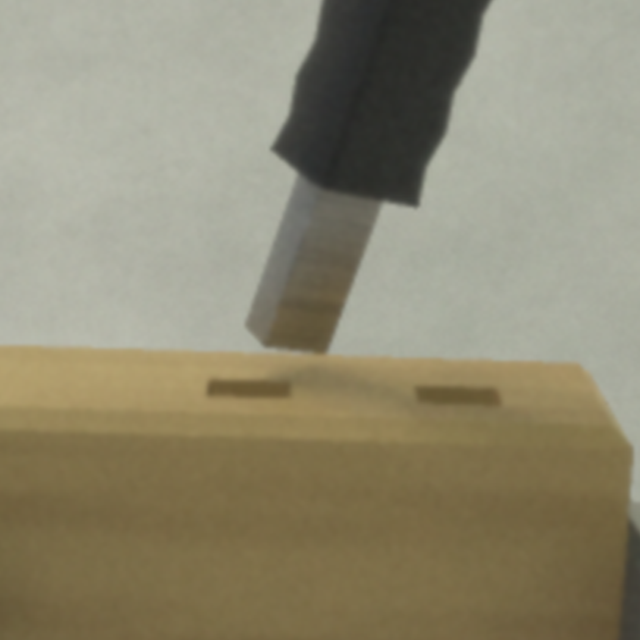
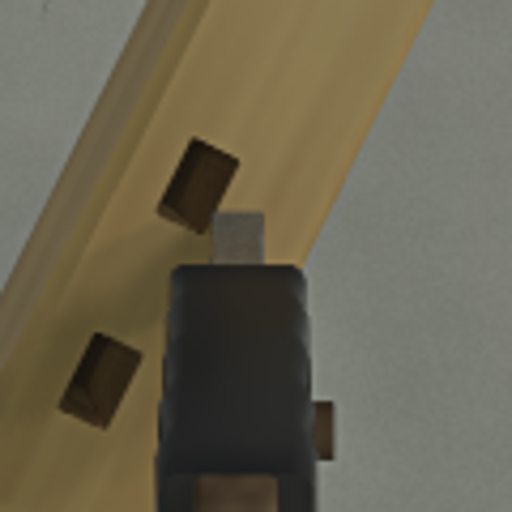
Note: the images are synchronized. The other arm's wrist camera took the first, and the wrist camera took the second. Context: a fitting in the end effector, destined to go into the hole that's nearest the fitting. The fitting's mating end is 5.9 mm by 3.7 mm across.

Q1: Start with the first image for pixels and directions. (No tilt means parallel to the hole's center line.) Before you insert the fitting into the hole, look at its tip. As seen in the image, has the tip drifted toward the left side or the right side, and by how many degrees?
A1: The left side, 17 degrees
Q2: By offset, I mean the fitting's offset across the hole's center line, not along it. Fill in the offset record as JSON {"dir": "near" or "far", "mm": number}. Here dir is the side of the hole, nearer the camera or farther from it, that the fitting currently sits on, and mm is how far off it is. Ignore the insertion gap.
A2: {"dir": "far", "mm": 4}
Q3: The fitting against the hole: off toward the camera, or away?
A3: away
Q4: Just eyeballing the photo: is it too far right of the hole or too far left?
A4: It's too far right.
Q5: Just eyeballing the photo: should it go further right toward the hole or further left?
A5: It should go further left.
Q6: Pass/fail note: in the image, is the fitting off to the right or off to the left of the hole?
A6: Off to the right
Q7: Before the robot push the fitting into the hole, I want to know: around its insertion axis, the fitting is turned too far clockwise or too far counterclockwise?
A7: Too far counterclockwise
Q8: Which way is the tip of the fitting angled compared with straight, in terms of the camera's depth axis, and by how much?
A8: Away from the camera, 3°
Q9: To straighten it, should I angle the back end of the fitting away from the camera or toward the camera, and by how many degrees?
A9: Away from the camera, 3 degrees
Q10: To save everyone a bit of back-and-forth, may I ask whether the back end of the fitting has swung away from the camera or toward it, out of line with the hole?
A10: Toward
